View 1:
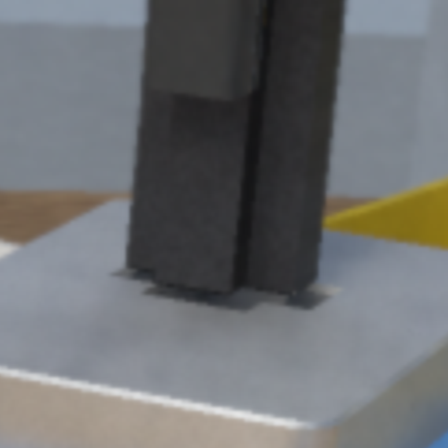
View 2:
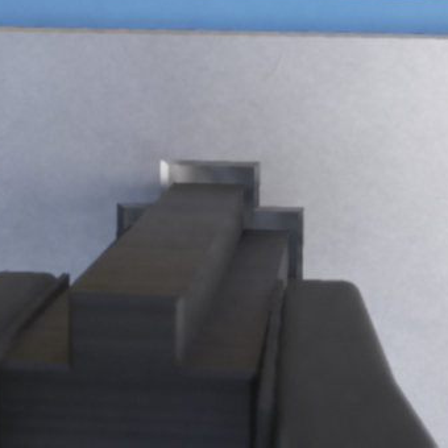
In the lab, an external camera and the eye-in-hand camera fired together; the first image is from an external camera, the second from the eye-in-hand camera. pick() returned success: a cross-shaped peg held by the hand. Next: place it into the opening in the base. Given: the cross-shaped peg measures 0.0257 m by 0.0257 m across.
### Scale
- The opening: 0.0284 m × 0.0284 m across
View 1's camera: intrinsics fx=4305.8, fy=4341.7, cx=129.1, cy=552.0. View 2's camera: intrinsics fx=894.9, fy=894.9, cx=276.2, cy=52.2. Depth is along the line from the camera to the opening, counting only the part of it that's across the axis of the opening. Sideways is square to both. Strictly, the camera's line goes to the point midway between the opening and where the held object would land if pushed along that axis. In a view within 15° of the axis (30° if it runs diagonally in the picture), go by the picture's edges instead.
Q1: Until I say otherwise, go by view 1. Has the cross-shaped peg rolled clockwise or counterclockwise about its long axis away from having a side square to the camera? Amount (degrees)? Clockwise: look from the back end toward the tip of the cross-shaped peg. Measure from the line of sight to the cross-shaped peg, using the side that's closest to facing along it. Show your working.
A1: Across its tip, its midline runs from (141, 263) to (301, 290)
Square to the camera, that would run from (136, 268) to (305, 285)
So it's rolled about 17° clockwise
=> clockwise, 17°
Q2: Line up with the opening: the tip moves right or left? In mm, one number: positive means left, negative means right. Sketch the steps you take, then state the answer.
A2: Tip at (220, 276), opening at (227, 281)
Gap along the axis ≈ 0.6 mm
Pushed straight in, it lands at (220, 280)
Its miss has a component of 6.8 px left
Scale that way ≈ 6.92 px/mm
Offset = 6.8 / 6.92 = 1.0 mm
=> -1.0
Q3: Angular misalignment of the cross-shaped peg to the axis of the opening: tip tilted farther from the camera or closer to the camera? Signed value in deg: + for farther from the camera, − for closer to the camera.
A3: -2
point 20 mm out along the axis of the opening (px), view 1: (240, 145)
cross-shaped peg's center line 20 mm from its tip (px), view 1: (234, 139)
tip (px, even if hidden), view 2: (208, 261)
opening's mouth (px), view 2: (209, 254)
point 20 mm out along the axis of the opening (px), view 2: (193, 291)
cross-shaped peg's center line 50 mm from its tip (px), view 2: (140, 392)
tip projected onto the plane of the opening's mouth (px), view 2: (208, 260)
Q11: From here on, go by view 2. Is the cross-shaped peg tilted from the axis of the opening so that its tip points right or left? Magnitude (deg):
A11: right, 1°
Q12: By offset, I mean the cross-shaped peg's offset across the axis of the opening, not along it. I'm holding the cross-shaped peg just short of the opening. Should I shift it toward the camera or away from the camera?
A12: I should shift it toward the camera.
